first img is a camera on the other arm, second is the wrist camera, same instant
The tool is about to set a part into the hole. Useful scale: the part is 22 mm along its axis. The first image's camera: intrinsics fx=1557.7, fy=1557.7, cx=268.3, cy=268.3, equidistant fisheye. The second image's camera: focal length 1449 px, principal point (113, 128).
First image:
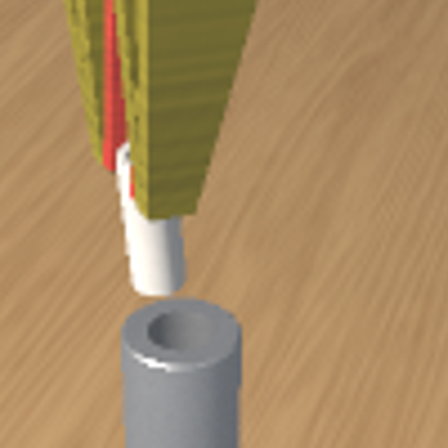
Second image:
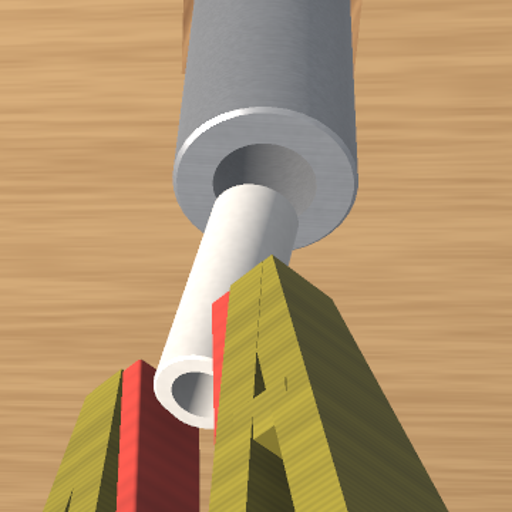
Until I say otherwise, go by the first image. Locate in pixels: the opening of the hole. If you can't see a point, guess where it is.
(181, 330)

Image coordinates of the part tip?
(159, 278)

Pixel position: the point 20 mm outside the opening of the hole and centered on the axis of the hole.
(179, 209)

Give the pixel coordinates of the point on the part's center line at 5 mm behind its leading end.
(156, 250)

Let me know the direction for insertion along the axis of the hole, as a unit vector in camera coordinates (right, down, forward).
[-0.02, 0.83, 0.55]

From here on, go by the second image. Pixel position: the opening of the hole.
(264, 185)

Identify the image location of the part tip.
(255, 219)

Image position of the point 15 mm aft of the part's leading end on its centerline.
(219, 335)

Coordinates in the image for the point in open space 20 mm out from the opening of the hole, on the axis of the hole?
(258, 336)

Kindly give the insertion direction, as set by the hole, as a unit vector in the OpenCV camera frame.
[0.11, -0.58, 0.81]

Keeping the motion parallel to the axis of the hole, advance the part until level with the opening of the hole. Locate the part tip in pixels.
(257, 160)

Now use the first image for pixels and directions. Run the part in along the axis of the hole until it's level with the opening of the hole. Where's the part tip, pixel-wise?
(160, 328)

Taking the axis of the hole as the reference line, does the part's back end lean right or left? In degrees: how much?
4.4° left

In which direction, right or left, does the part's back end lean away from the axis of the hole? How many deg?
4.4° left

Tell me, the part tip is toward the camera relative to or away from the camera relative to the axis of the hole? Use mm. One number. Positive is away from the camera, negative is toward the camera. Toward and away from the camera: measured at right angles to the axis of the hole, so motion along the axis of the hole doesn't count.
0.6

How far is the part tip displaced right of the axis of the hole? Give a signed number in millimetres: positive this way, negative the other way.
-2.9

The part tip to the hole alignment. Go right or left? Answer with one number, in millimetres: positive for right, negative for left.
2.9

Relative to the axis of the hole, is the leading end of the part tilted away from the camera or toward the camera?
Away

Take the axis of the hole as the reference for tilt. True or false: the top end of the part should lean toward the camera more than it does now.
False
